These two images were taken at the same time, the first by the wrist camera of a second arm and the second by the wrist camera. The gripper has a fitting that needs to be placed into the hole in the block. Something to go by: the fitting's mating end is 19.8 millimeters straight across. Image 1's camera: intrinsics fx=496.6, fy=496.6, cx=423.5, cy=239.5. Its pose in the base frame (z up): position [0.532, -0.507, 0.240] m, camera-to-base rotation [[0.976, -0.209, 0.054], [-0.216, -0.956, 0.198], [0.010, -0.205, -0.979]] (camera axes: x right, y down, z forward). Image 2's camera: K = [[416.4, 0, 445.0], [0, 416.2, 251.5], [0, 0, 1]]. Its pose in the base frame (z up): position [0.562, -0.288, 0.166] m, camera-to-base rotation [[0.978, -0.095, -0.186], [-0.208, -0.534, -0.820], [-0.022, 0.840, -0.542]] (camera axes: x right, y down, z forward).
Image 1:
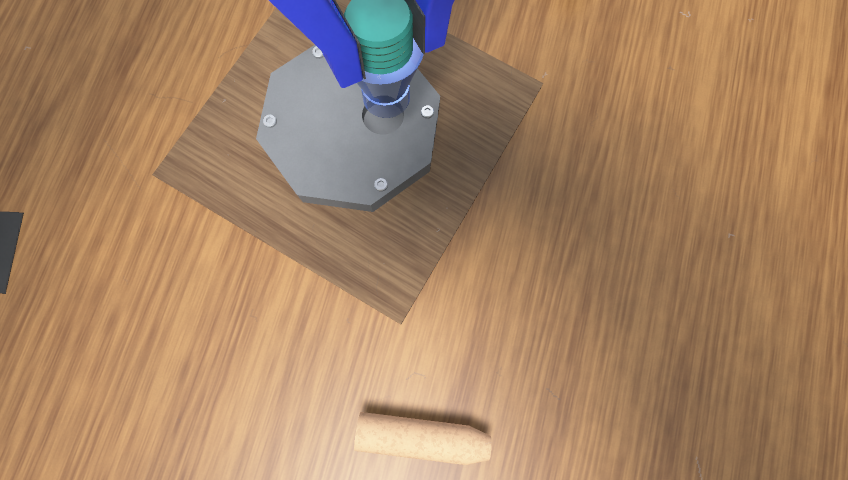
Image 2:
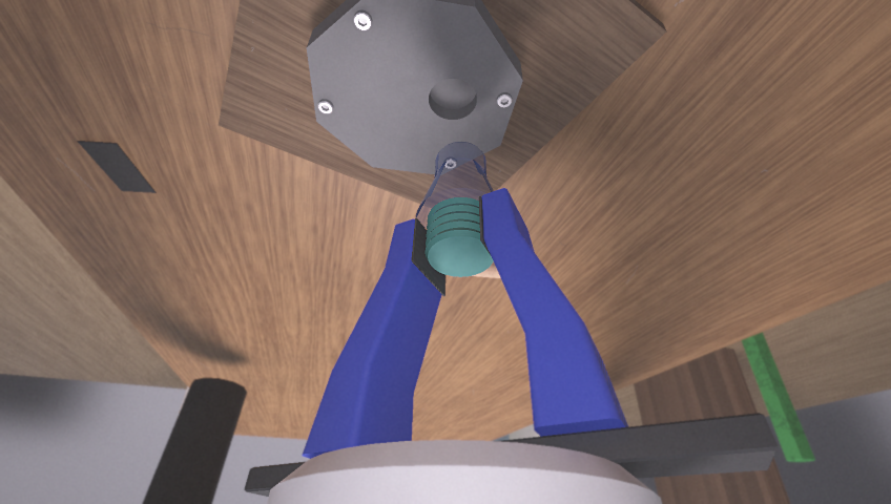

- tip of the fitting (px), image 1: (386, 98)
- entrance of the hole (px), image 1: (383, 114)
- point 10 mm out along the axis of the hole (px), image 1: (381, 105)
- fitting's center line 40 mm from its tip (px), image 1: (379, 32)
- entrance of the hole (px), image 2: (452, 100)
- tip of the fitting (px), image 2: (460, 161)
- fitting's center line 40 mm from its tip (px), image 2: (460, 238)
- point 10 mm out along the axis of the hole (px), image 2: (452, 116)
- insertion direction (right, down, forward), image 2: [0.02, -0.84, 0.54]
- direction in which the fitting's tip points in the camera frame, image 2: [0.02, -0.78, 0.63]
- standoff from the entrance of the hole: 29 mm
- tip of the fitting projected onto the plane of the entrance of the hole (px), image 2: (460, 113)
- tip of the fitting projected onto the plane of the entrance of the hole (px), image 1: (390, 127)
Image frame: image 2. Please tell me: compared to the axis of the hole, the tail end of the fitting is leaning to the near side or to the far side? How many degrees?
near side, 6°
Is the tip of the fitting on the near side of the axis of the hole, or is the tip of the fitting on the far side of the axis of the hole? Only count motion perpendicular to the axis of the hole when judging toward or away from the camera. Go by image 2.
far side
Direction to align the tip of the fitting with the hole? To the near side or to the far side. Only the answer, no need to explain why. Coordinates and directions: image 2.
near side
